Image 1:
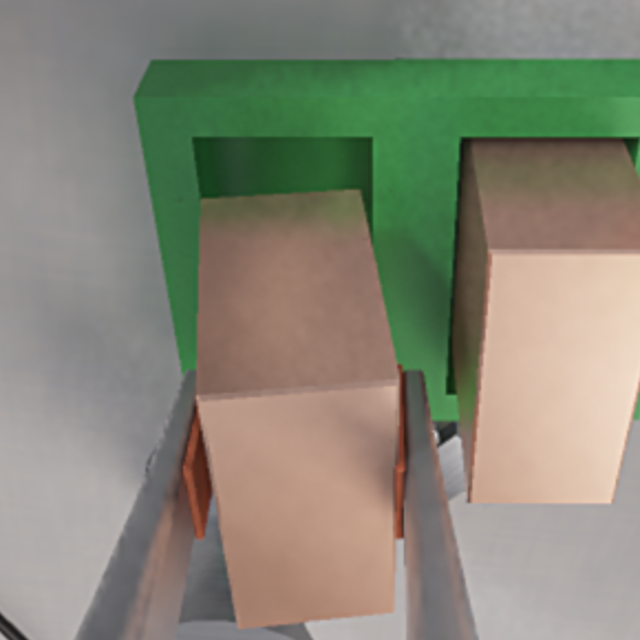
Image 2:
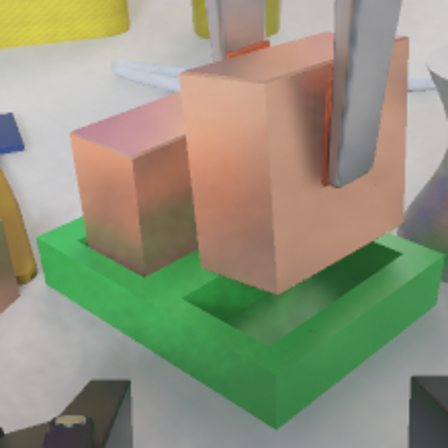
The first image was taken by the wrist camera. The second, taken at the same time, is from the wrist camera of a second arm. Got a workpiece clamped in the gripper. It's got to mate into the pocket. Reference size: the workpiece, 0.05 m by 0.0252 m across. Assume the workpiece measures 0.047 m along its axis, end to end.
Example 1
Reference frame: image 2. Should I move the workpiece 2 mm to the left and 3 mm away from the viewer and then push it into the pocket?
Not yet. That move goes the wrong way. Tilt the workpiece's tail end 4° to the right and 7° toward the viewer, pivoting on its leading end. Move the workpiece 2 mm to the left and 3 mm toward the viewer. Then push it straight in.
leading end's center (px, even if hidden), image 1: (290, 317)
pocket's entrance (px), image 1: (292, 279)
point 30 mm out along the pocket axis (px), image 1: (278, 384)
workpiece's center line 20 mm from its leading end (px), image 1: (297, 393)
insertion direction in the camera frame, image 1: [0.00, -0.66, 0.75]
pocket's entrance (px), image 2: (296, 275)
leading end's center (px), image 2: (305, 246)
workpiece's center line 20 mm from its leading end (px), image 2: (302, 170)
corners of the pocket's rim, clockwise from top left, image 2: (181, 298), (318, 219), (403, 253), (268, 346)
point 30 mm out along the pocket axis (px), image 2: (299, 167)
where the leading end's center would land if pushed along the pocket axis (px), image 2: (305, 269)
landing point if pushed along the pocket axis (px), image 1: (293, 296)
